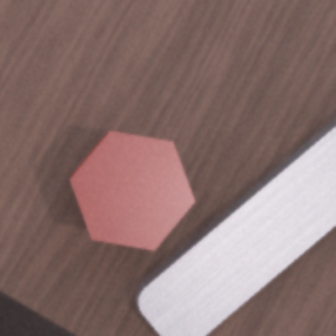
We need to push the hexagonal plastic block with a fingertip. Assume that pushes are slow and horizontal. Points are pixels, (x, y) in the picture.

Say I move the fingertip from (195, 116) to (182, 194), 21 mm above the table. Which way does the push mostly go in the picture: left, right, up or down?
down

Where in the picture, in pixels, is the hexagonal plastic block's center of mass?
(127, 188)

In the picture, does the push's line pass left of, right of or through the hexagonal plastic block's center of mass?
Right of it

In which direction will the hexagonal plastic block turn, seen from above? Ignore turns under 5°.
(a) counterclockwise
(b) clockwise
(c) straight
b
